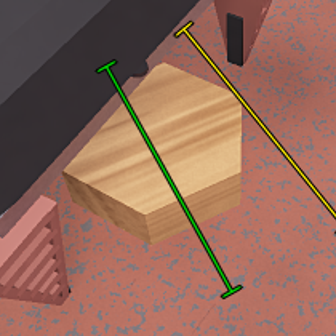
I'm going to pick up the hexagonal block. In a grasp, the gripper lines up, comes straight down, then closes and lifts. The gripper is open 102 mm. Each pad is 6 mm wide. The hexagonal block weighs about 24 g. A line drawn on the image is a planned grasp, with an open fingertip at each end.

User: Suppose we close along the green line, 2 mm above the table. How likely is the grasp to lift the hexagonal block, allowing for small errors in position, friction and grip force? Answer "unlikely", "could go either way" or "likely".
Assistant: likely
